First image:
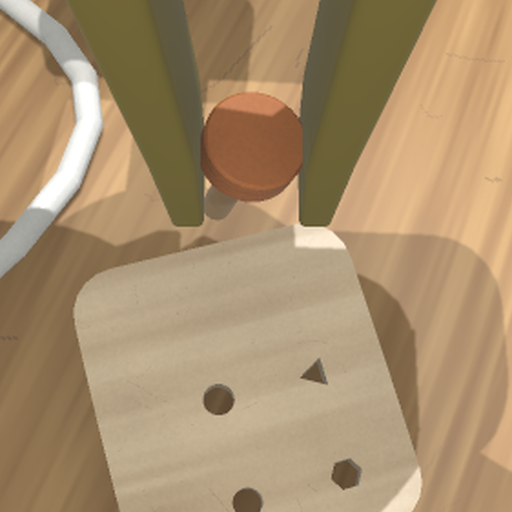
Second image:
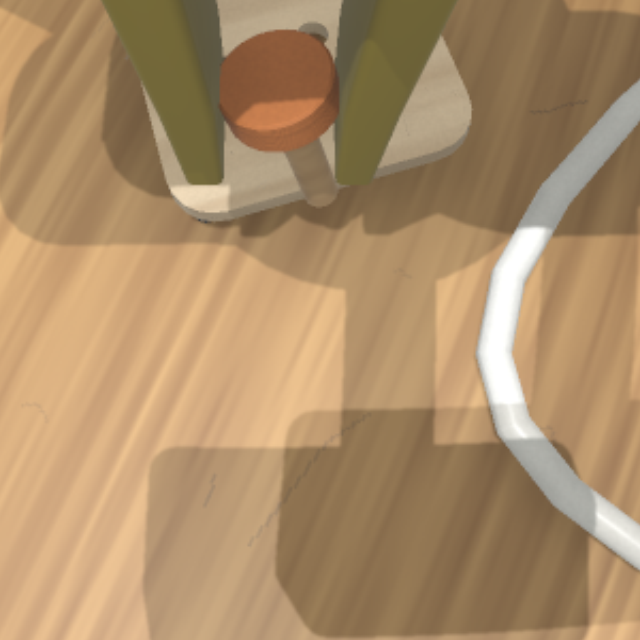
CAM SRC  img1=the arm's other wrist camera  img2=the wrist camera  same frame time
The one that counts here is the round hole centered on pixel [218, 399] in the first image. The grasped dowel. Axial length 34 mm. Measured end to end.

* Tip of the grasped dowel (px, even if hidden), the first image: (215, 207)
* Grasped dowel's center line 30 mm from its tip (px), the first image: (251, 148)
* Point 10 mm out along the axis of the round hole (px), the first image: (220, 389)
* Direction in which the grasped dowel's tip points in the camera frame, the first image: [-0.24, 0.27, 0.93]
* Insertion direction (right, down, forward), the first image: [-0.07, 0.35, 0.94]
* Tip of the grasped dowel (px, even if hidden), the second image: (321, 193)
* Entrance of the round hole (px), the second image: (312, 34)
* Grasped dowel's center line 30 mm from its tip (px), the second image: (279, 92)
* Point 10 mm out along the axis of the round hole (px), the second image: (310, 4)
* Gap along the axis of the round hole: 7.0 mm
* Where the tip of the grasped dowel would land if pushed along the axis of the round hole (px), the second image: (322, 210)
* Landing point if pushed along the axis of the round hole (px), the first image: (215, 220)
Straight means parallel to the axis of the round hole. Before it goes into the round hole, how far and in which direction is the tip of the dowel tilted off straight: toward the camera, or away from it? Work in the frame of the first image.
3° away from the camera
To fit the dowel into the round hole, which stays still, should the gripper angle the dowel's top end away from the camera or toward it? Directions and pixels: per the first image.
Angle the top end 3 degrees away from the camera.
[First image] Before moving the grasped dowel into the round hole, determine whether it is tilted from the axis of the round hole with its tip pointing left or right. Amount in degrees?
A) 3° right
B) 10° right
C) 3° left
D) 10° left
D
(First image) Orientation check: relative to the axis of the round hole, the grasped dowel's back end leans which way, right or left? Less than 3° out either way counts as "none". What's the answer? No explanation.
Right
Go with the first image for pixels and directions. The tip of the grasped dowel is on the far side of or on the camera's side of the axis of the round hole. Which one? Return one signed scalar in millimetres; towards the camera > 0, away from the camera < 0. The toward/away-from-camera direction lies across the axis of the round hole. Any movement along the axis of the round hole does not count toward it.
-37.3
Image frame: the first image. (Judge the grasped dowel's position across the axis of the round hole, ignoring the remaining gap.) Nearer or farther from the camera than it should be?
farther
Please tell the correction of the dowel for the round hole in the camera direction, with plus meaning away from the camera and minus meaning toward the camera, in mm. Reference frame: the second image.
+37.5 mm
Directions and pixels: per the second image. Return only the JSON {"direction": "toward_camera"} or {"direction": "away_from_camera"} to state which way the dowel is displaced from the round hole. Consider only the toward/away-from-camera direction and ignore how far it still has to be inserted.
{"direction": "toward_camera"}
